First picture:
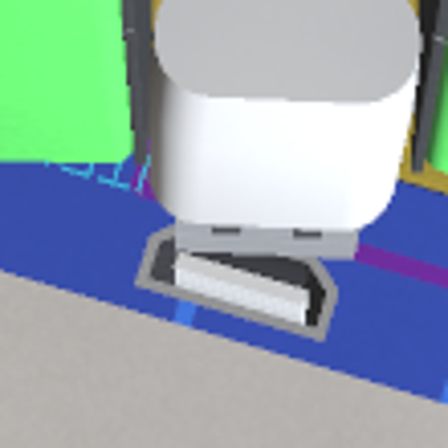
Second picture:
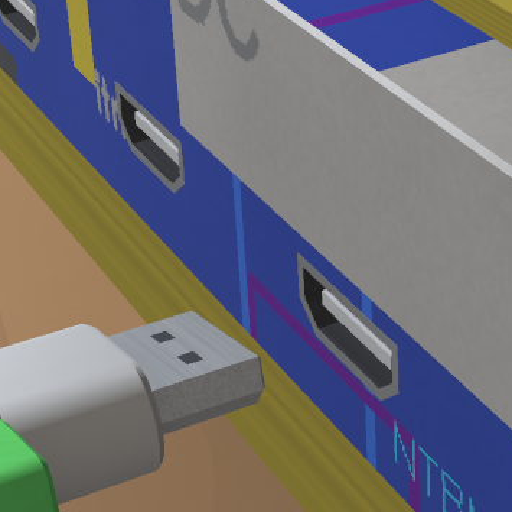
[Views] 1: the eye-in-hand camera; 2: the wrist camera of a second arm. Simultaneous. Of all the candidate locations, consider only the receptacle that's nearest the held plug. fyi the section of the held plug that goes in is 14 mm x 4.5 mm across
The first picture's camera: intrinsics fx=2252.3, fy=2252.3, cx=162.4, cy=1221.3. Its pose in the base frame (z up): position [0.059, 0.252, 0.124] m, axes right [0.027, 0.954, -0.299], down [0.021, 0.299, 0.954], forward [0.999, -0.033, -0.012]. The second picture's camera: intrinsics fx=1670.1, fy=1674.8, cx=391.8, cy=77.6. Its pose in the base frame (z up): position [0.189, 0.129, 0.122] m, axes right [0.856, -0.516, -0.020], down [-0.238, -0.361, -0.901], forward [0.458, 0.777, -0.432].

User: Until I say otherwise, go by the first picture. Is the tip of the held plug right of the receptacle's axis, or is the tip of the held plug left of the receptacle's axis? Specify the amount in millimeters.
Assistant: Right, 2 mm
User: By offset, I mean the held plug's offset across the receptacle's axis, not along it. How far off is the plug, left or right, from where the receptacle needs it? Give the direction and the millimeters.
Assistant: 2 mm right
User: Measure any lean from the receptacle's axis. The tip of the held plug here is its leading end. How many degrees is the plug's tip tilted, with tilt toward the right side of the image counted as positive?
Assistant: -2.0°
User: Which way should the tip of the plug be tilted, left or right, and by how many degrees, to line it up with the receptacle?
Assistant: Right, 2.0 degrees
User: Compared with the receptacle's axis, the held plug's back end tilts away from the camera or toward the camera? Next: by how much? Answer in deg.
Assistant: Toward, 0.6°
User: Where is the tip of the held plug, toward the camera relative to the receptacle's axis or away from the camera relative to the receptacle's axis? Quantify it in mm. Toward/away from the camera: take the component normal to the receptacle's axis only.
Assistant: Toward, 1 mm
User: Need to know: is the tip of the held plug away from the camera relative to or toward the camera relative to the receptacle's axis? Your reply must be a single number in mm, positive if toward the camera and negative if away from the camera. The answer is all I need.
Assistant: 1
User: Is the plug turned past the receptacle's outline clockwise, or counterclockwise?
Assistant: counterclockwise
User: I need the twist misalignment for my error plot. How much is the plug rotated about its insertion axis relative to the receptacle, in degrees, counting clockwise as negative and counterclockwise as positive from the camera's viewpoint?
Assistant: 15.0°
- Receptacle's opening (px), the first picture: (241, 274)
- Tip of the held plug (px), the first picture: (265, 227)
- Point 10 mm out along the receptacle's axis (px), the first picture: (242, 217)
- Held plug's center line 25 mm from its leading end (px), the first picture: (285, 59)
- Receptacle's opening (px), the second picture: (346, 332)
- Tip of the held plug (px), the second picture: (231, 357)
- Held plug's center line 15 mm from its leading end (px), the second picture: (49, 416)
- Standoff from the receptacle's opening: 10 mm
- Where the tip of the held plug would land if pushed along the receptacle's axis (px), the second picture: (335, 321)
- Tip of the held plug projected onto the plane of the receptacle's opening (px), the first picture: (263, 281)
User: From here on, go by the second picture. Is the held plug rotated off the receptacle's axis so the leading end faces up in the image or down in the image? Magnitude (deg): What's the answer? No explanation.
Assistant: Down, 1.3°
